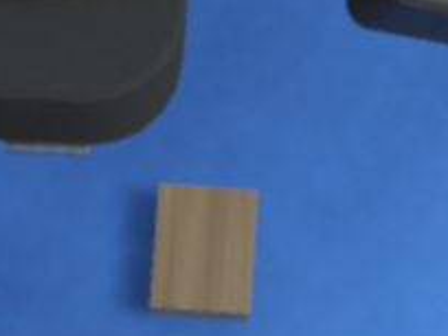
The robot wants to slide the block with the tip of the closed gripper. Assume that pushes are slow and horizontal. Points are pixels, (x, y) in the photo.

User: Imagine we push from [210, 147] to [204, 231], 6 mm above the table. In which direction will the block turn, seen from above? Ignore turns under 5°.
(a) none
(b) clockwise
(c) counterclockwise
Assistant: a
